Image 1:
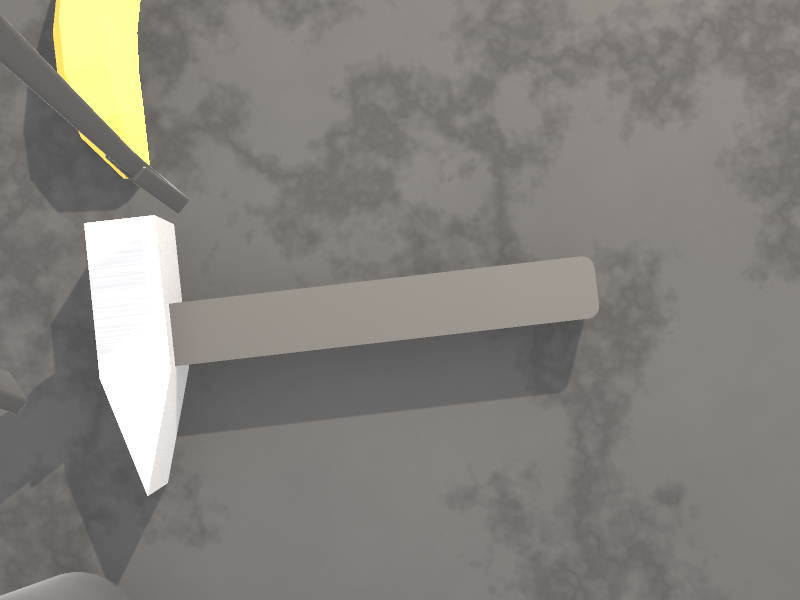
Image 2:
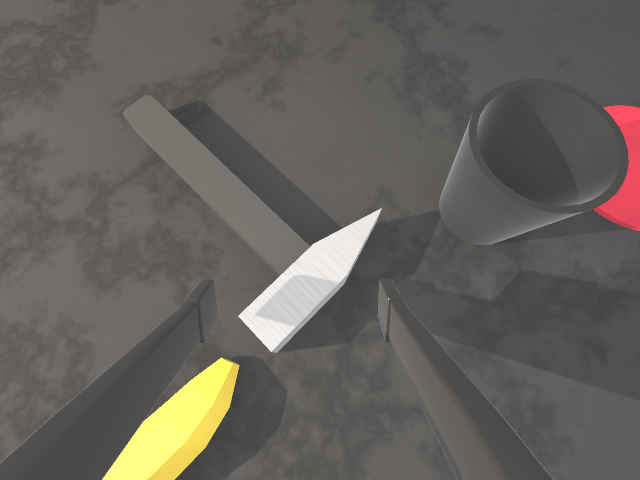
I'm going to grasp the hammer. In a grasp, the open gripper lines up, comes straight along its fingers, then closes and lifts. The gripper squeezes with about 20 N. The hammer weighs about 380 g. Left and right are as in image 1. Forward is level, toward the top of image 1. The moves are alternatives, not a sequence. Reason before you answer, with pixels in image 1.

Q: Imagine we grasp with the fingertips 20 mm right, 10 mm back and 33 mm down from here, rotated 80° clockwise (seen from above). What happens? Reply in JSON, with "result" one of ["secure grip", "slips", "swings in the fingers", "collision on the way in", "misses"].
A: Open fingertips: (89, 276) and (270, 373)
Their height above the table: 9 mm
Way in: a finger hits the hammer at (100, 221).
Answer: {"result": "collision on the way in"}

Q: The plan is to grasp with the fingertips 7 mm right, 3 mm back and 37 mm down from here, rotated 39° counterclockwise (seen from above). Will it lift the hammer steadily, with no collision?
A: Open fingertips: (150, 205) and (149, 407)
Their height above the table: 5 mm
Way in: a finger hits the hammer at (116, 414).
Answer: No.
